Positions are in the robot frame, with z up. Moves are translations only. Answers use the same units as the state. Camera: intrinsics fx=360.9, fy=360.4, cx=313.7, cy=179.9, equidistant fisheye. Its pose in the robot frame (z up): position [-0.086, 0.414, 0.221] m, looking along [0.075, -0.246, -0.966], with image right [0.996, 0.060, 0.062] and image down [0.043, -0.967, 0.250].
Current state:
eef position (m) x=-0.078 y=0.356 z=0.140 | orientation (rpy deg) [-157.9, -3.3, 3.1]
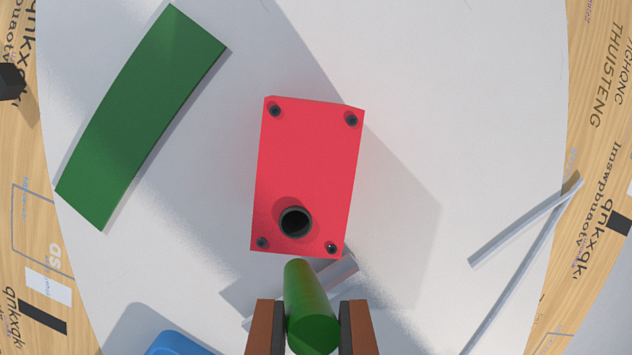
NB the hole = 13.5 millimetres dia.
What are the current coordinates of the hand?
x=-0.078 y=0.356 z=0.140
